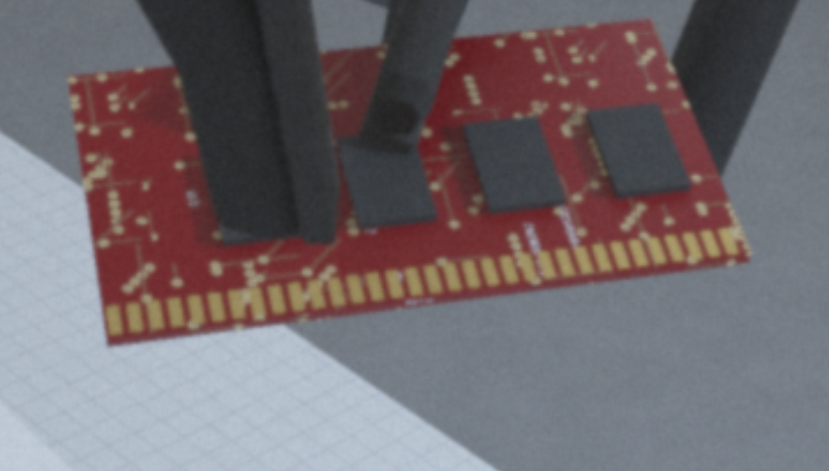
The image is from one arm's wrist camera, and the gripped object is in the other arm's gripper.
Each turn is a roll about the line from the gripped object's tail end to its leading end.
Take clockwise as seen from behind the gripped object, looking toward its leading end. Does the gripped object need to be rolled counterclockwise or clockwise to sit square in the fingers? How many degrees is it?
Counterclockwise, 14°
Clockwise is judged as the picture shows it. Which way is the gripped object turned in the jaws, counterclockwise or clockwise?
Counterclockwise
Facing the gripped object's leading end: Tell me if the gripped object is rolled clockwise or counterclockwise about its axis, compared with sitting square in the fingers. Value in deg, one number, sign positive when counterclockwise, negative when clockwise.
14
